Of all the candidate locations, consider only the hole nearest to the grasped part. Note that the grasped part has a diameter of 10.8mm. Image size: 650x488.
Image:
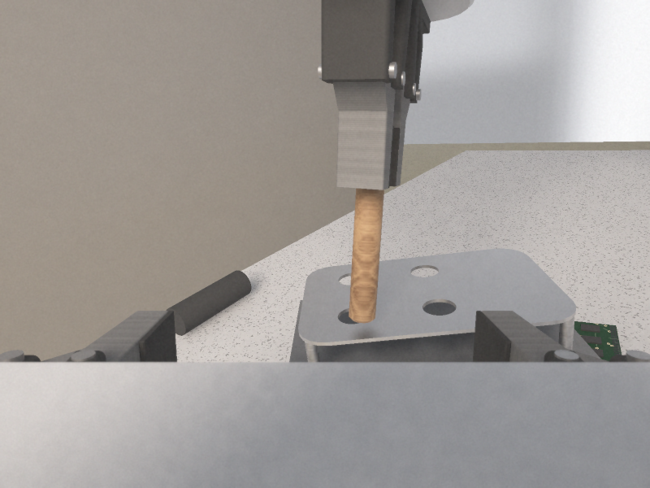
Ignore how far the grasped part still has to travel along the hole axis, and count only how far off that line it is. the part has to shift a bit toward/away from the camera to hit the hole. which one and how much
away, 11.1 mm
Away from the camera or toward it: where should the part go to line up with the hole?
Away from it
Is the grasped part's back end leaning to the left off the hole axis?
no
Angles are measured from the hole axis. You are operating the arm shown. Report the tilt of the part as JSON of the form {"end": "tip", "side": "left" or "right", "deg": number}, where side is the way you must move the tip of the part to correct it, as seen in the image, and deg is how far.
{"end": "tip", "side": "right", "deg": 10.0}
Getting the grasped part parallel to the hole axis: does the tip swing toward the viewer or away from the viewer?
away
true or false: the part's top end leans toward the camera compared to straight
false
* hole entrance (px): [353, 315]
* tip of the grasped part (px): [361, 319]
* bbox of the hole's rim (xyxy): [337, 307, 369, 324]
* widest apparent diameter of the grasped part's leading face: 20 px
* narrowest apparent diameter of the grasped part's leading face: 7 px
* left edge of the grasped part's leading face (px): [351, 318]
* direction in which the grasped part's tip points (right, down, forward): [-0.04, 0.98, 0.20]
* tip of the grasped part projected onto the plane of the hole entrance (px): [363, 328]
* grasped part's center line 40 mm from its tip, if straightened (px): [350, 225]
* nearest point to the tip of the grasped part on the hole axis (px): [352, 306]
